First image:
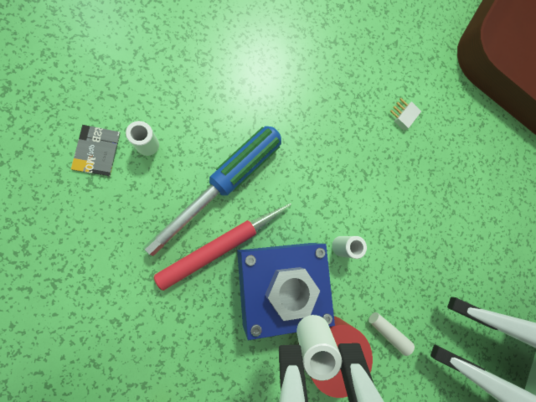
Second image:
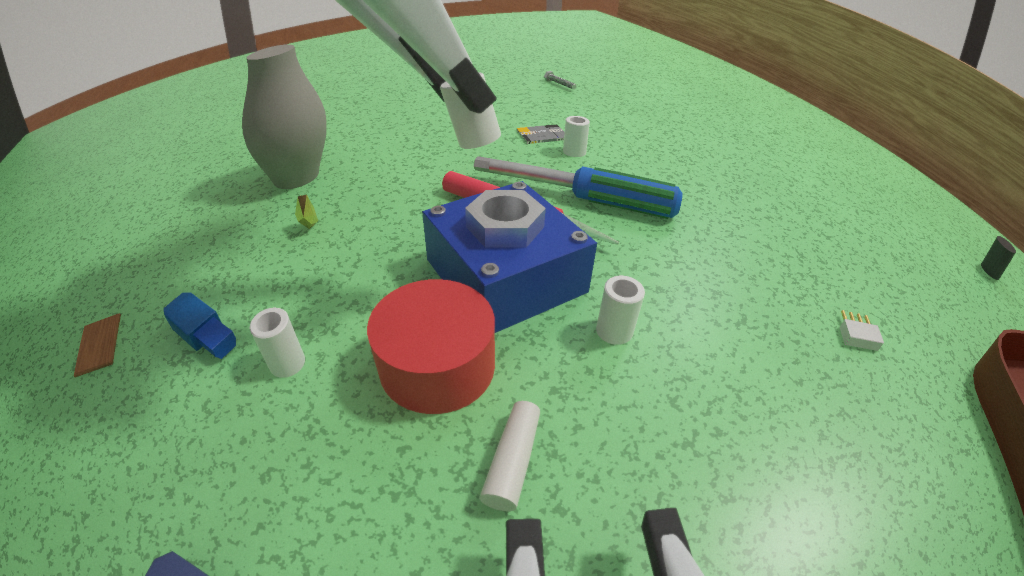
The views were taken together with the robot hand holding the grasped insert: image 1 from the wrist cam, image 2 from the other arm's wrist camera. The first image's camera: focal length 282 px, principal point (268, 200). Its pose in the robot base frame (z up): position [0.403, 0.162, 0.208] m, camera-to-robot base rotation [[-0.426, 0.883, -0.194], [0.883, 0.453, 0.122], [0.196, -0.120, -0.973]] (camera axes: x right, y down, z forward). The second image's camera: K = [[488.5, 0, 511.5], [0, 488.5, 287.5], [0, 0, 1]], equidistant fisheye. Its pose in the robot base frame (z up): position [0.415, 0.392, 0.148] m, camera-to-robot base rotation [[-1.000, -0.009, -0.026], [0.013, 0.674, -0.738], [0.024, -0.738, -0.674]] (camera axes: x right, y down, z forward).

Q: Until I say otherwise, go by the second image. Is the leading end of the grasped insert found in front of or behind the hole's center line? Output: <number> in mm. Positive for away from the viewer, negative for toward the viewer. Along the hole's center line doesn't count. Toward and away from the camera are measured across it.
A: -4.0
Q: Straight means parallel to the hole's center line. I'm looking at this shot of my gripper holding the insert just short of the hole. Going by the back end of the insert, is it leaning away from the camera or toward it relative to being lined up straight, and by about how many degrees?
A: Away from the camera, 5°
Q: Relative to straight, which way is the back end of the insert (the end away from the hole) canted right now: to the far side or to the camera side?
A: Far side
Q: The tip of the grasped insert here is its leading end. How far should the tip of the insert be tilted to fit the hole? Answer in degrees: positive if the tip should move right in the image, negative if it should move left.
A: -16°
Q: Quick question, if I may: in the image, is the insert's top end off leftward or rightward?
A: It is off 16° leftward.
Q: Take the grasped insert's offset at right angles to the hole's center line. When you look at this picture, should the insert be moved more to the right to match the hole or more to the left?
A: right
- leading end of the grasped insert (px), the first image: (313, 330)
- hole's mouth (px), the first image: (294, 294)
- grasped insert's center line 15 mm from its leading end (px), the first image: (318, 349)
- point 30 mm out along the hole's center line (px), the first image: (311, 306)
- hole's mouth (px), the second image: (505, 207)
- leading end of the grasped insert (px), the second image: (480, 139)
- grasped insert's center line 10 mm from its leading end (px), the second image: (472, 114)
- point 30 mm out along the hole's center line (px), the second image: (506, 142)
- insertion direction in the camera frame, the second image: [-0.02, 0.74, 0.67]
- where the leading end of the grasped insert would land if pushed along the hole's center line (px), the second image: (481, 213)
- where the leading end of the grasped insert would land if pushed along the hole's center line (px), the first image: (293, 312)
